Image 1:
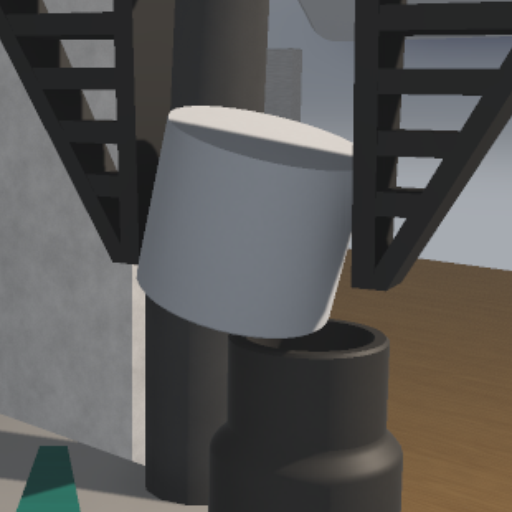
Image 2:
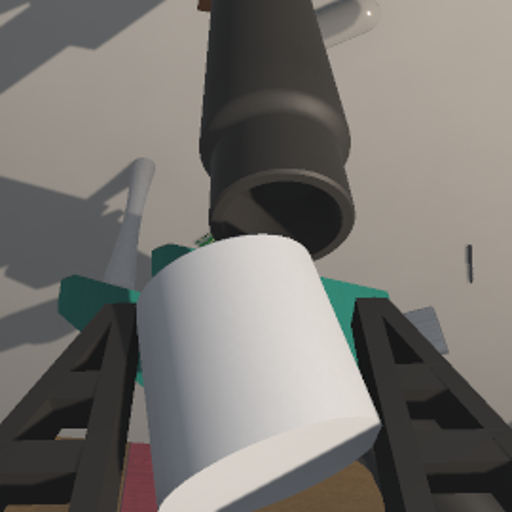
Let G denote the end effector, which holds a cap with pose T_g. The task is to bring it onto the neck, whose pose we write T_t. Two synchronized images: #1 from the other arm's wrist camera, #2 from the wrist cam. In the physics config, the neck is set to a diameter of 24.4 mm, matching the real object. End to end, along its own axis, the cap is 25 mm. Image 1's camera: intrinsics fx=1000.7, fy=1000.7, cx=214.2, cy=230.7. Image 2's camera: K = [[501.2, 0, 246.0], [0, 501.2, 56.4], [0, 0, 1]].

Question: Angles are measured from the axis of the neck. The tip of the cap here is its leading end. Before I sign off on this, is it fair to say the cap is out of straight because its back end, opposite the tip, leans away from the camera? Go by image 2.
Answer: Yes

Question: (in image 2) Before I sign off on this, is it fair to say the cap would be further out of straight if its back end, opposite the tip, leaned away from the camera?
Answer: Yes

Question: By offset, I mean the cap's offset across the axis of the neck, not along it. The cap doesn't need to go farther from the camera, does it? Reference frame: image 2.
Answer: No, it doesn't.

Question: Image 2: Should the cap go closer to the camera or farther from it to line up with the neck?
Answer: Closer

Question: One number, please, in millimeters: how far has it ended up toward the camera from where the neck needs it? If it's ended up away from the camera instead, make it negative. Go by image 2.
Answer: -7.3 mm

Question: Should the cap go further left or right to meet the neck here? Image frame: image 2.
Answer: right

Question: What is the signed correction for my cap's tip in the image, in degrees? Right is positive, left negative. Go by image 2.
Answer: 15°
